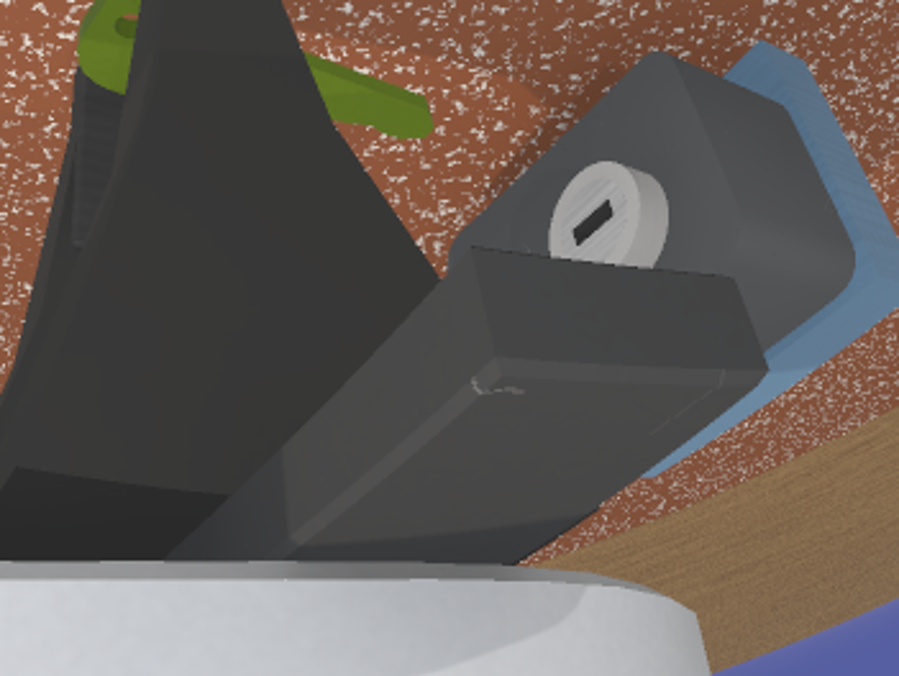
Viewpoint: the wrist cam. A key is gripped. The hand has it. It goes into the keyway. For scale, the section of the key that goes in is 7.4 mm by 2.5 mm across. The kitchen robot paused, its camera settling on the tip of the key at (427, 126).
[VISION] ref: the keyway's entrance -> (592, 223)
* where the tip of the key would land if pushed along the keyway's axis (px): (573, 176)
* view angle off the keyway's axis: 48 deg
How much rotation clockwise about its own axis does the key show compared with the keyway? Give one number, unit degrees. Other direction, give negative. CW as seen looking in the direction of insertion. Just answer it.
0
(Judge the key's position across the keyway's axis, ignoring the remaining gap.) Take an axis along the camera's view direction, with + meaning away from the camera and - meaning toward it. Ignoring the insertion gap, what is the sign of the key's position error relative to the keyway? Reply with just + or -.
+
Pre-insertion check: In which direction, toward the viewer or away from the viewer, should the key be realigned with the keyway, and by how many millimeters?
Toward the viewer, 8 mm
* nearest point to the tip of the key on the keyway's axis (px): (443, 175)
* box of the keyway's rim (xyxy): [572, 198, 614, 247]
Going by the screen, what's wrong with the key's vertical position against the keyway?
It's high
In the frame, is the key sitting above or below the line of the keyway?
Above
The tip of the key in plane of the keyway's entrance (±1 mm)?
no
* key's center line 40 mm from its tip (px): (169, 31)
